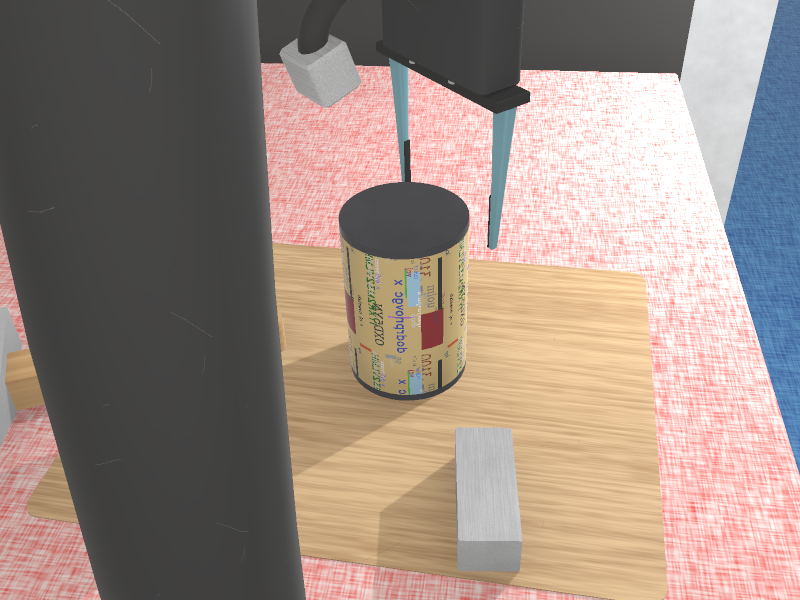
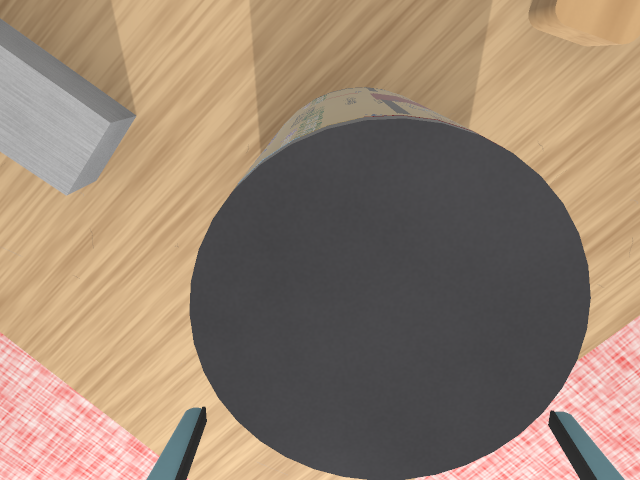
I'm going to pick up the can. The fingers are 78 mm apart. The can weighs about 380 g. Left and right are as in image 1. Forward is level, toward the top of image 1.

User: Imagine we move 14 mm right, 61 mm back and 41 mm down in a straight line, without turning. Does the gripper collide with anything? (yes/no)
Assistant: yes
